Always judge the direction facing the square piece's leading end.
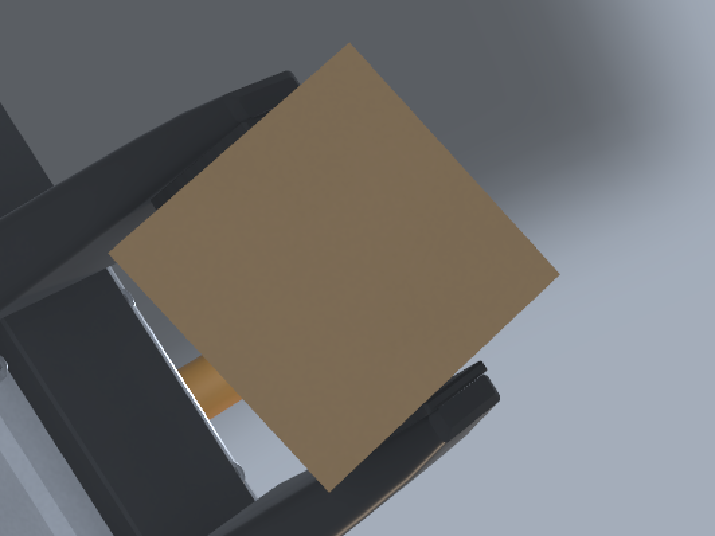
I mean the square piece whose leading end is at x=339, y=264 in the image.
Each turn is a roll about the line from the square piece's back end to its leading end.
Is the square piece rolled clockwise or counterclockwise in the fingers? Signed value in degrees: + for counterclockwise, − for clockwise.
10
